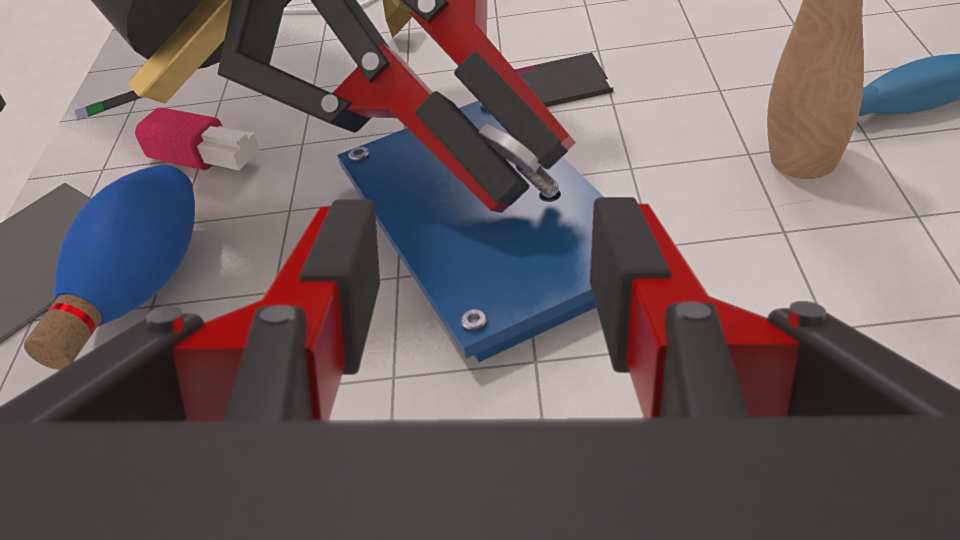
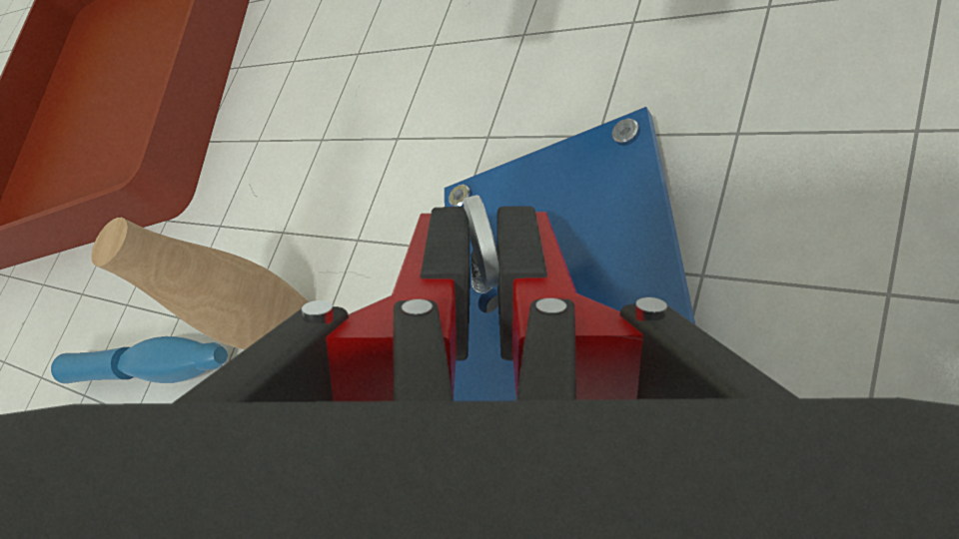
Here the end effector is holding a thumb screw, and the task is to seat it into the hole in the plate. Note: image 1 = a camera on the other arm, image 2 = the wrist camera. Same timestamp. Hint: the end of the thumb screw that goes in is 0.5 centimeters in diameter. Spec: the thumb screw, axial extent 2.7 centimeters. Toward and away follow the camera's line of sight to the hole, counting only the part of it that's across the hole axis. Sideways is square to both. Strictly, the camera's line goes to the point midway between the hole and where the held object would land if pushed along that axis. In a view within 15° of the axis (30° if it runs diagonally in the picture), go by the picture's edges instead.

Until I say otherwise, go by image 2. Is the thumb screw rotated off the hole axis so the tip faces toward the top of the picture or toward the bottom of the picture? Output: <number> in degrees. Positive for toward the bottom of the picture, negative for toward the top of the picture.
19
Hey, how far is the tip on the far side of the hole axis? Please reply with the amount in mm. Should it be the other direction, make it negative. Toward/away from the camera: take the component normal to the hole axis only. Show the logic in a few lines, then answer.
Image 2: tip at (482, 283), hole at (489, 300)
Image 1: tip at (551, 189), hole at (549, 194)
Let g be the gap along the axis, d the offset away from image 2's camera, and s the offset downward in image 2
s ≈ -2.3 mm
In image 2 it looks 3.5 mm out along the axis: 0.62 g + 0.78 d + 0.01 s = 3.5
In image 1 it looks 1.3 mm out along the axis: 0.77 g - 0.21 d + 0.6 s = 1.3
Solving: g = 3.9 mm, d = 1.4 mm
Answer: 1.4
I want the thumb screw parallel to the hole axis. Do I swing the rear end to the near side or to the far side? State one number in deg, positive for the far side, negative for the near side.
24
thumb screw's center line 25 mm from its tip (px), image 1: (499, 139)
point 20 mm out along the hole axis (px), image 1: (544, 135)
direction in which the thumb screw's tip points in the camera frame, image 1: [0.58, 0.44, 0.68]
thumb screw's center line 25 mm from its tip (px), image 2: (482, 230)
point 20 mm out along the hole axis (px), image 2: (440, 266)
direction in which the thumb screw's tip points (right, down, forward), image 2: [0.01, 0.44, 0.90]
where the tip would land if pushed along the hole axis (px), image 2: (491, 290)
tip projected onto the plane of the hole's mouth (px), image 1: (552, 200)
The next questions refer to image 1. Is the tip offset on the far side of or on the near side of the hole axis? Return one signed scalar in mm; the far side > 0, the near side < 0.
-2.6
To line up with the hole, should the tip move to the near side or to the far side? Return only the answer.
far side
